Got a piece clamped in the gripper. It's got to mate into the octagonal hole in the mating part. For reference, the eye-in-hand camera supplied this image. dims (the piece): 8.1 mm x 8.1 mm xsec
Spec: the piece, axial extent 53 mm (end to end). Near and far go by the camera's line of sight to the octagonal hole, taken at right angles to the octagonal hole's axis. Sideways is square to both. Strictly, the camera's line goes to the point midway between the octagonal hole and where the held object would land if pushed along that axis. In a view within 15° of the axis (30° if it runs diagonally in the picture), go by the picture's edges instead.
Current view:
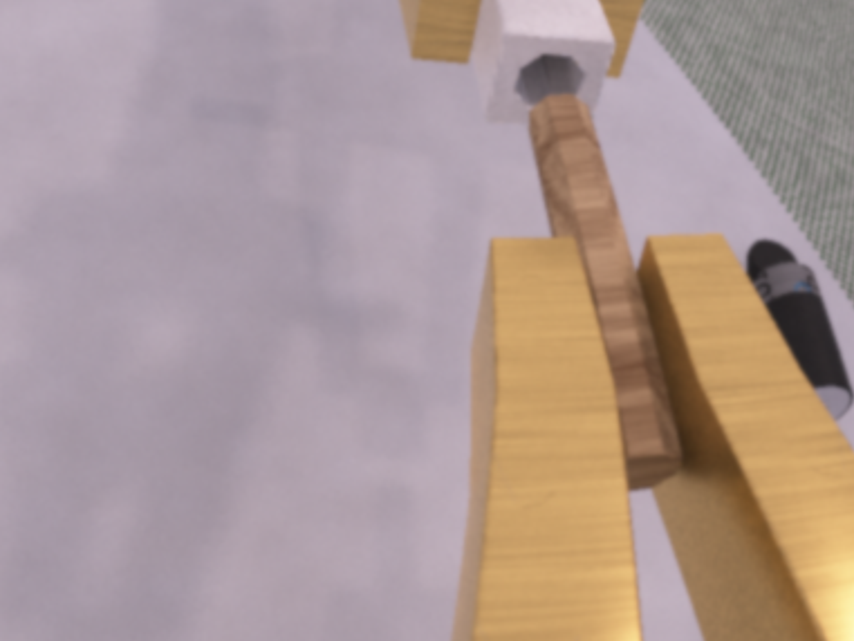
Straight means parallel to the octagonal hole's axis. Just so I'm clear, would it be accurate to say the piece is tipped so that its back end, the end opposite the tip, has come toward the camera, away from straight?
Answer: No
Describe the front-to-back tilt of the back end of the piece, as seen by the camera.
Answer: Leaning away from the camera
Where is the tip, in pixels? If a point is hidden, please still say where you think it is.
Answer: [557, 117]
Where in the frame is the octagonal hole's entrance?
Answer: [549, 83]
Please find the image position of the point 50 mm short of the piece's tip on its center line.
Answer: [635, 449]
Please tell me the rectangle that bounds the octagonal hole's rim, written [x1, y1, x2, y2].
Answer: [516, 55, 583, 109]
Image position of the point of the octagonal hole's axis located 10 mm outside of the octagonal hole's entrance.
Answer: [562, 129]
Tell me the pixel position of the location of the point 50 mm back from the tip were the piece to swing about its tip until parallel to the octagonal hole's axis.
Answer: [634, 443]
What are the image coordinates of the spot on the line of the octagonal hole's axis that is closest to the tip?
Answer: [559, 117]
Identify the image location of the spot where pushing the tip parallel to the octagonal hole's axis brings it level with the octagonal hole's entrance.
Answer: [548, 83]
